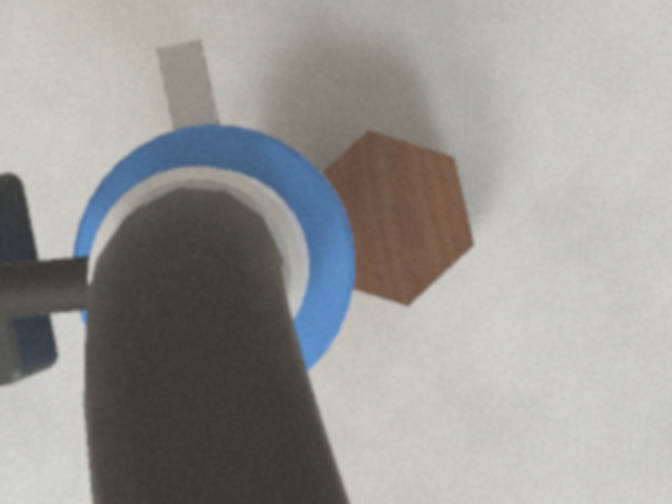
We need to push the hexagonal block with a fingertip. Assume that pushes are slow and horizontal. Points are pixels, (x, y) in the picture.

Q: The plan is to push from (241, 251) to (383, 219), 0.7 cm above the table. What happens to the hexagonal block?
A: It slides along with almost no turn.

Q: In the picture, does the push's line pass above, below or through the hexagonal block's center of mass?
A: Through it

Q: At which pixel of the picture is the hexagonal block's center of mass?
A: (387, 217)

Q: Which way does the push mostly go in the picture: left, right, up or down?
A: right
